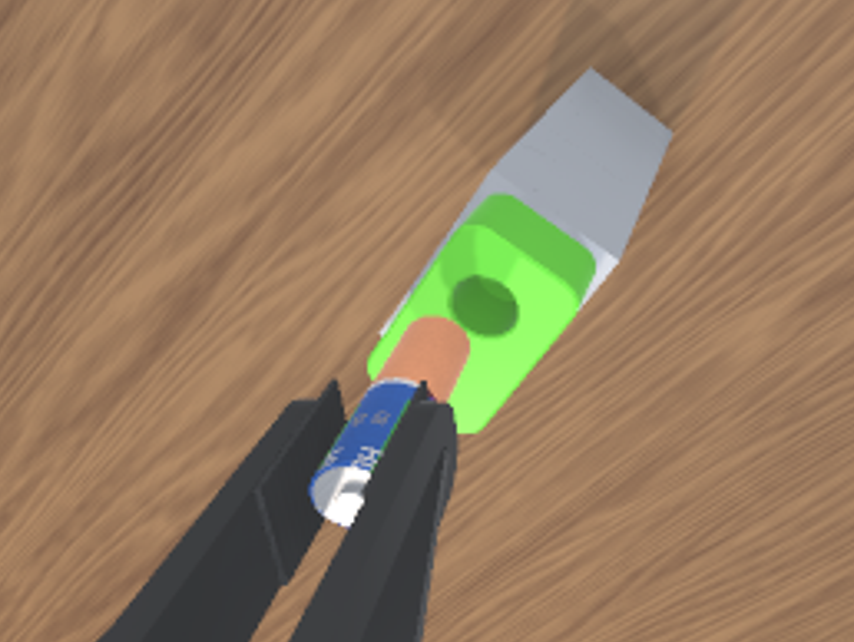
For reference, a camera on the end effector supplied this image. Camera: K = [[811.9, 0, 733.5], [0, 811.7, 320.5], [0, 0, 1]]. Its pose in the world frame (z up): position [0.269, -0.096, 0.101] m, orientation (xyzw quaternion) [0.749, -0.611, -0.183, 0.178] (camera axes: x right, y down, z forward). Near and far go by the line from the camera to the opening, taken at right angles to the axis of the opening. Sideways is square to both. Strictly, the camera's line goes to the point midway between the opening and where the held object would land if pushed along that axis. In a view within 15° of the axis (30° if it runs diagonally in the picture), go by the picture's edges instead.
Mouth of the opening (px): (483, 308)
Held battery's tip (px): (437, 343)
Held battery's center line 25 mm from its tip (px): (401, 409)
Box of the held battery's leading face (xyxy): [404, 314, 471, 370]
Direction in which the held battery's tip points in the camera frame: [-0.04, -0.48, 0.87]
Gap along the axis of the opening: 10 mm
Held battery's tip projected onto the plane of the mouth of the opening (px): (453, 321)
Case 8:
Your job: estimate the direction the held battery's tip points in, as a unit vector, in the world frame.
[-0.02, 0.10, -1.00]
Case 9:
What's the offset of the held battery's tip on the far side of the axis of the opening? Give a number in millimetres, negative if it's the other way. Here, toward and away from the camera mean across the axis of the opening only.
8
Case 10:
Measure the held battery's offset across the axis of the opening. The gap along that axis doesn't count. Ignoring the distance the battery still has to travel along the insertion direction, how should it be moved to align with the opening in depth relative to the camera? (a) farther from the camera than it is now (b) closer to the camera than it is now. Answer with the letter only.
b
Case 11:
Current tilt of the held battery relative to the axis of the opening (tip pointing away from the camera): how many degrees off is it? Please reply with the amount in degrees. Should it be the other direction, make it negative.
4
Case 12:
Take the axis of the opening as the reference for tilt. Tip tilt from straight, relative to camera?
4° away from the camera.
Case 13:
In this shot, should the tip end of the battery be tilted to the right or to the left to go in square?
It should be tilted to the right.
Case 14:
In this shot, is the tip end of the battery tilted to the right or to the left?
It's tilted to the left.
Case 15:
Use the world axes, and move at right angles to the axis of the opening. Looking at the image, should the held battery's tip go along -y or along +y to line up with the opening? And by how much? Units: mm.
7 mm -y
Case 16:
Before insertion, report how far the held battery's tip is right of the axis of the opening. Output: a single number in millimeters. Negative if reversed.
-4
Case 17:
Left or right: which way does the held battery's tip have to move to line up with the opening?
Right
